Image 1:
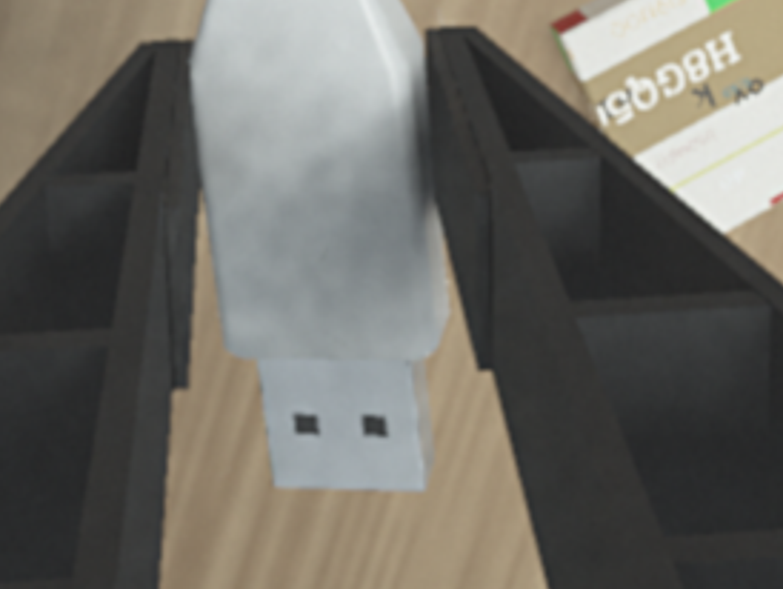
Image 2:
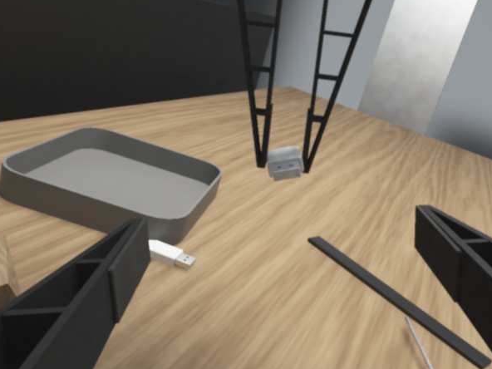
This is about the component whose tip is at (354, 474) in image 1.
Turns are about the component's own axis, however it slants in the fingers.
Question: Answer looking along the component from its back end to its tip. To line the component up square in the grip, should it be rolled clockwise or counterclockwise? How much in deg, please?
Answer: 15.9° counterclockwise

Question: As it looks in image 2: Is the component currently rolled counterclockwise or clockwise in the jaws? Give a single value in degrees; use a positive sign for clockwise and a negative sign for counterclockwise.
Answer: -15.9

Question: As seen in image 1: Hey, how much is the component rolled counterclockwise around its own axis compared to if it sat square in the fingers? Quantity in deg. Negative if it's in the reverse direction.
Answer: -15.9
